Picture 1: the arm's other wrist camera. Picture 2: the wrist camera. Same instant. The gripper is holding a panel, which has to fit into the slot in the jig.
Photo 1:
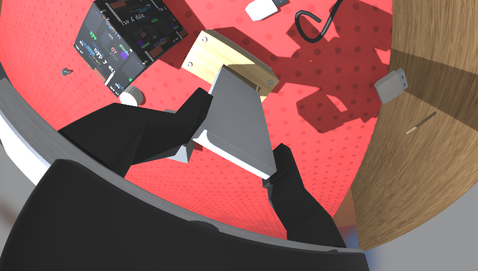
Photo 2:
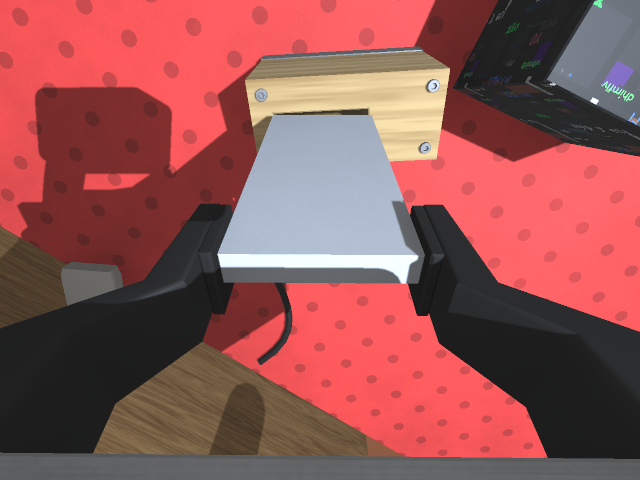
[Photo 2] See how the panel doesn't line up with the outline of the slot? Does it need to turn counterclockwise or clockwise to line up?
counterclockwise
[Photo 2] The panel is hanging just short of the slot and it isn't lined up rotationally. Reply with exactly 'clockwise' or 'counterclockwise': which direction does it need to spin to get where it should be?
counterclockwise
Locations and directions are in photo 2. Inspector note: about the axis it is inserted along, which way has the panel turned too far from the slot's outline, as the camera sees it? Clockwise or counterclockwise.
clockwise
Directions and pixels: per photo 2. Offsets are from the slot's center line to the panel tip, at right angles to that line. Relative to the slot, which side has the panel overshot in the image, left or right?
Right
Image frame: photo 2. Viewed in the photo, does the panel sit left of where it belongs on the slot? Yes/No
No
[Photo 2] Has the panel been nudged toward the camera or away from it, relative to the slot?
Toward it
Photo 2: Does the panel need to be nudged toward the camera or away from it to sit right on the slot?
Away from it
